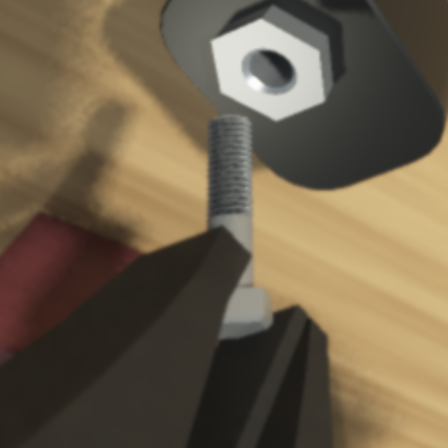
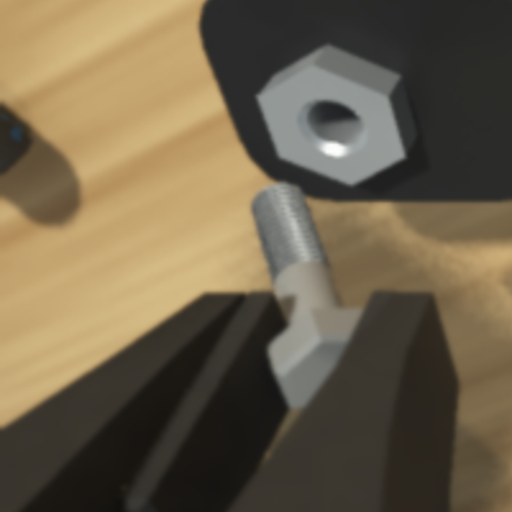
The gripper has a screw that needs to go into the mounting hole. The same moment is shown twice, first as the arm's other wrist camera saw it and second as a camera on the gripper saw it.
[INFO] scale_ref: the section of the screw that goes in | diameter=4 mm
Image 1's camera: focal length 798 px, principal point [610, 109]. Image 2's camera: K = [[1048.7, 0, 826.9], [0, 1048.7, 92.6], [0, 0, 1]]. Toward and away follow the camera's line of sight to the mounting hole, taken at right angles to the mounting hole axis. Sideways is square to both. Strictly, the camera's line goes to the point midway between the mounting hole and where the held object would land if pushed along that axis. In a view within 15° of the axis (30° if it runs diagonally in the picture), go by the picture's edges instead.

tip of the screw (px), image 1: [229, 122]
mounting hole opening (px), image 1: [269, 72]
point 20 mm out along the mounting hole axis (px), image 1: [189, 189]
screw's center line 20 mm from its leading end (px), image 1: [230, 326]
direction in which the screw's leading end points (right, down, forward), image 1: [-0.20, -0.89, 0.41]
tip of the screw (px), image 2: [277, 202]
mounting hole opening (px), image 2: [332, 127]
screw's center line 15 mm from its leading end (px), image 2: [317, 322]
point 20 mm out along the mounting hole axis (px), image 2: [223, 290]
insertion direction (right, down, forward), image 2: [0.00, -0.56, 0.83]
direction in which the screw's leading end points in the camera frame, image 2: [-0.54, -0.49, 0.69]
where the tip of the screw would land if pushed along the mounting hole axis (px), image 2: [328, 127]
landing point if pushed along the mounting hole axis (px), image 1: [266, 69]
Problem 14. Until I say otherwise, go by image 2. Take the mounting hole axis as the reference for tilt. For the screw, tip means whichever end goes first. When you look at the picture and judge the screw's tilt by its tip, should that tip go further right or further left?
The tip should go further right.
